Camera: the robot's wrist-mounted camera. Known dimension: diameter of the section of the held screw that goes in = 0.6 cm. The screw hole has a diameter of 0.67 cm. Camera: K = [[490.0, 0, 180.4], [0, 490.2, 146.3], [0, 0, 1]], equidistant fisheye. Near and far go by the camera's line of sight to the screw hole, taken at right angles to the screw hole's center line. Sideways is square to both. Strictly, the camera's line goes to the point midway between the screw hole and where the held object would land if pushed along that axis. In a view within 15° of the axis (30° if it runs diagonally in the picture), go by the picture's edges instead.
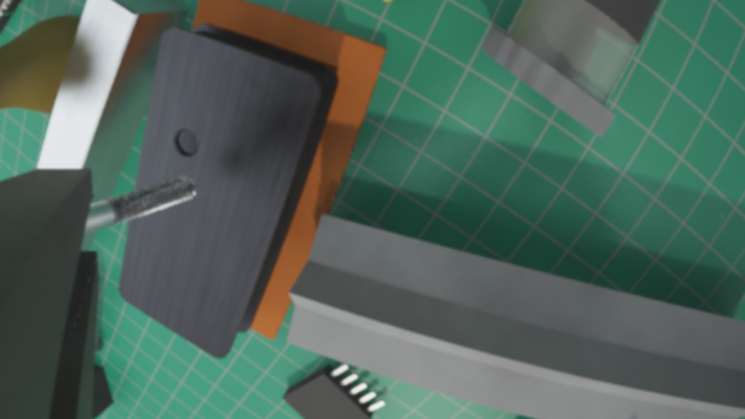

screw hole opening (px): (185, 143)
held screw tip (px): (188, 186)
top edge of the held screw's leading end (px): (183, 175)
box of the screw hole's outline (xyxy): [175, 130, 196, 155]
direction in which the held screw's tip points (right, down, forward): [0.77, -0.21, 0.60]
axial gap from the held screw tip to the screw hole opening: 9.7 mm
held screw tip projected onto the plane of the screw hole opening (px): (208, 174)
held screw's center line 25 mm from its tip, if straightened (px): (122, 226)
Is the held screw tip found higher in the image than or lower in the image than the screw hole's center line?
lower
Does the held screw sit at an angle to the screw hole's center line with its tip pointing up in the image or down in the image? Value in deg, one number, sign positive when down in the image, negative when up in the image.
10
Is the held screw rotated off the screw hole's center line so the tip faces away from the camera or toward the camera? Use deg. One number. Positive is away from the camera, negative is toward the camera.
-14
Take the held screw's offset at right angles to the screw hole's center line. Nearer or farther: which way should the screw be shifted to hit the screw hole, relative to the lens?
Farther
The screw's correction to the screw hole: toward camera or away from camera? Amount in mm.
Away from camera, 1.6 mm.
